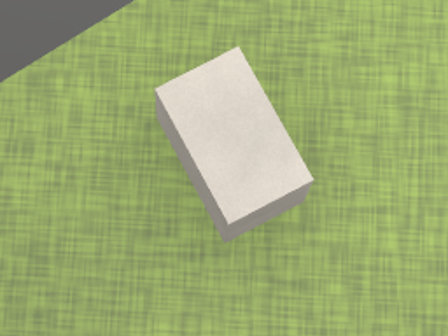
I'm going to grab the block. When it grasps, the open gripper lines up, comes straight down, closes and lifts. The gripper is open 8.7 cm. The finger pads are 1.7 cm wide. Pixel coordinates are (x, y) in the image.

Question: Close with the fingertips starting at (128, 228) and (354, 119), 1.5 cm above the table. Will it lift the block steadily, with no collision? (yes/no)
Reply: yes
